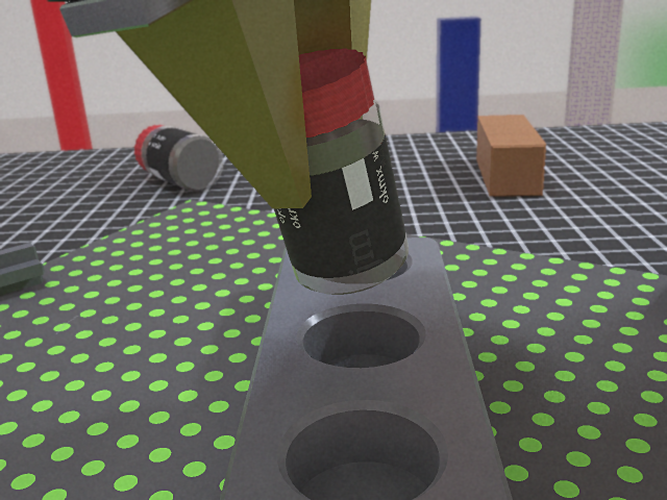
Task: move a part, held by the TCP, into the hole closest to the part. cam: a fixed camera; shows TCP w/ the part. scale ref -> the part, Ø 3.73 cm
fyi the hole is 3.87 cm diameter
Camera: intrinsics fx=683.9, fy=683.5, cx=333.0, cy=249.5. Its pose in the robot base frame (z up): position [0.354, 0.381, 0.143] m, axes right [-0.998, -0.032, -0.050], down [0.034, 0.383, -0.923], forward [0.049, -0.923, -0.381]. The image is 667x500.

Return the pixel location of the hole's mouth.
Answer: (360, 333)
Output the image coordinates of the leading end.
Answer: (352, 263)
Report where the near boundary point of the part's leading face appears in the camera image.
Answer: (354, 292)
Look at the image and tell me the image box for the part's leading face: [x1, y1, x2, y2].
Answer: [302, 234, 403, 294]
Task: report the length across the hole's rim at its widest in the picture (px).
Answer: 117 px
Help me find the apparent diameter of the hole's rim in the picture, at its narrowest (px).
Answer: 58 px
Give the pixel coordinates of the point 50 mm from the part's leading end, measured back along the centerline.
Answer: (314, 118)
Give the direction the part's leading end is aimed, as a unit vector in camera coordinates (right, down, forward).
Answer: [0.23, 0.83, 0.51]
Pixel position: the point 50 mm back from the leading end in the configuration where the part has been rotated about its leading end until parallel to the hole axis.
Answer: (345, 106)
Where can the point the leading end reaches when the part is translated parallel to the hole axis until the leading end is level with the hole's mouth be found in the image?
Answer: (355, 330)
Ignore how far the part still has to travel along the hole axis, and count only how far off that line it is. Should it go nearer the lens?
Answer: Yes
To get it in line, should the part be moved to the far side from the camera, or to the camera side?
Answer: To the camera side, 1.7 mm.
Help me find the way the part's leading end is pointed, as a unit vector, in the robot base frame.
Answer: [-0.17, -0.16, -0.97]
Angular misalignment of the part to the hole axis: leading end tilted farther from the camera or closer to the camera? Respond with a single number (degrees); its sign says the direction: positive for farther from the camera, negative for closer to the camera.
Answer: 9
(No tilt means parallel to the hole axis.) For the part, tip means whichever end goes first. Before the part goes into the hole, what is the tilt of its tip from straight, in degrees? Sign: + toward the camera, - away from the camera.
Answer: -9°
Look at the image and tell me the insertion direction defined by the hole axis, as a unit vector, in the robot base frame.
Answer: [0.00, 0.00, -1.00]
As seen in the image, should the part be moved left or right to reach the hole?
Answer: Right
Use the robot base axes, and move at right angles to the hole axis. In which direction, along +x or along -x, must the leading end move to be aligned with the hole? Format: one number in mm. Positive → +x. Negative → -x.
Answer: -1.9
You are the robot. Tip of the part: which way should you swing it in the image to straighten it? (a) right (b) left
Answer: b
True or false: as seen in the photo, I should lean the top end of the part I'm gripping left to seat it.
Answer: False
